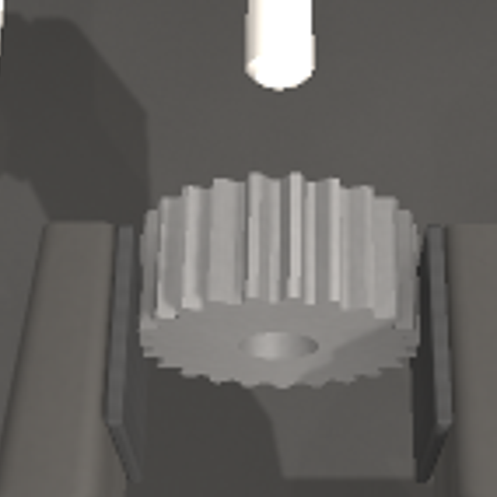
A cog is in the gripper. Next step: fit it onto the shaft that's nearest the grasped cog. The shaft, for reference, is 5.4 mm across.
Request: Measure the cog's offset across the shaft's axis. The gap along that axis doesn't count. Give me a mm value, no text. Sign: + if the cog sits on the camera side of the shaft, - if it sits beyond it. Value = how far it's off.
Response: -4
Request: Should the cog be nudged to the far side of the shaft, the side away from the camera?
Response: No
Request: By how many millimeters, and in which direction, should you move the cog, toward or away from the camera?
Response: 4 mm toward the camera
